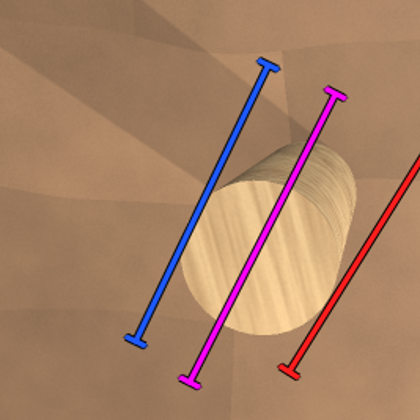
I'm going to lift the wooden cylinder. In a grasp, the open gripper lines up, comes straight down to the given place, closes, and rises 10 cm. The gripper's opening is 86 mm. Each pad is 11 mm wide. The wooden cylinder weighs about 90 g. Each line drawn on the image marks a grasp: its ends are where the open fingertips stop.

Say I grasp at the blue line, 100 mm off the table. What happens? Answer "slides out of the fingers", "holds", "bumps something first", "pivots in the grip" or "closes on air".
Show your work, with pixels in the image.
Open fingertips: [135, 341] and [268, 65]
Way in: clear.
The fingers overlap it by 20 mm from their tips.
They meet a corner or a slope.
That's too steep for friction to hold.
Answer: slides out of the fingers
